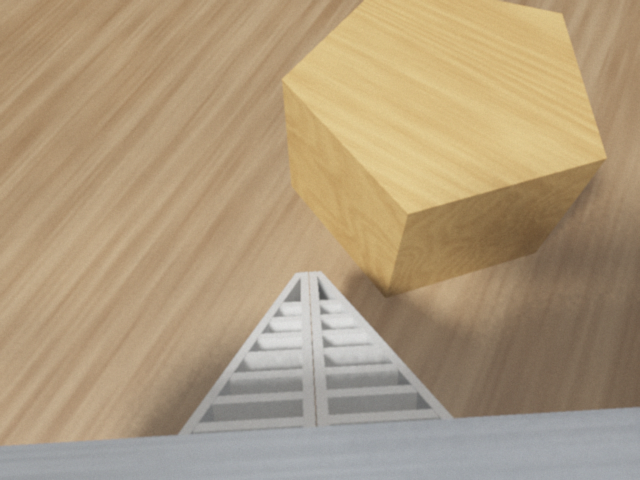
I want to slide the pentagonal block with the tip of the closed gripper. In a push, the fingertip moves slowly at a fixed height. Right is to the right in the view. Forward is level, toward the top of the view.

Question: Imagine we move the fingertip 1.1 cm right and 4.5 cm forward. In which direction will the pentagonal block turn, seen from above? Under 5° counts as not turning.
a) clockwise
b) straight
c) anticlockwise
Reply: a
